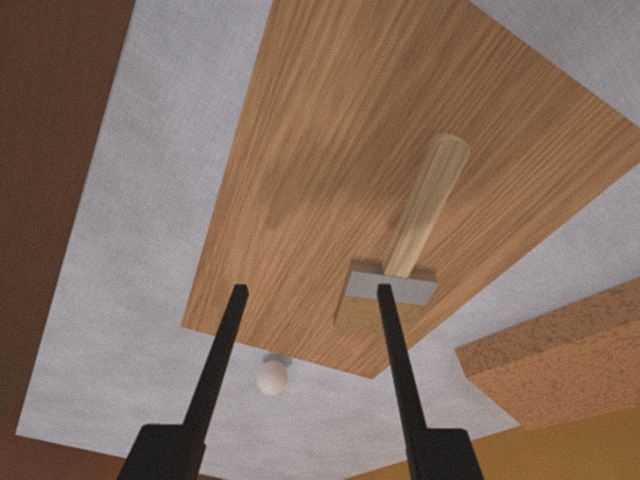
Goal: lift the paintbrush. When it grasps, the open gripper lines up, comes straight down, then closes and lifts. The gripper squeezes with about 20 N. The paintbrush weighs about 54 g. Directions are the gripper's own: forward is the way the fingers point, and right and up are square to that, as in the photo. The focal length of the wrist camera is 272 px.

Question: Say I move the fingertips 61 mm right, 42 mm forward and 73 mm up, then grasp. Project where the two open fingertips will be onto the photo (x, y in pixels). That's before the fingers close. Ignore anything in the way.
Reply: (354, 134) and (495, 131)

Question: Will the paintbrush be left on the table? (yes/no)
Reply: yes

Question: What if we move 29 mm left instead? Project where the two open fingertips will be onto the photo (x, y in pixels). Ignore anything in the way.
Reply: (199, 288) and (326, 287)

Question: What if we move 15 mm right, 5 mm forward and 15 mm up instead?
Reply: (272, 262) and (405, 261)

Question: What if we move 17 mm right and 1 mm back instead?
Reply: (278, 289) and (407, 289)

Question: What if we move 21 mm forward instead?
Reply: (256, 264) and (372, 263)

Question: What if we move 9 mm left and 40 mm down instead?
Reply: (246, 328) and (356, 329)

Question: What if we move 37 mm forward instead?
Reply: (261, 248) and (369, 247)

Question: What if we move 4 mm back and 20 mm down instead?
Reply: (253, 315) and (374, 315)
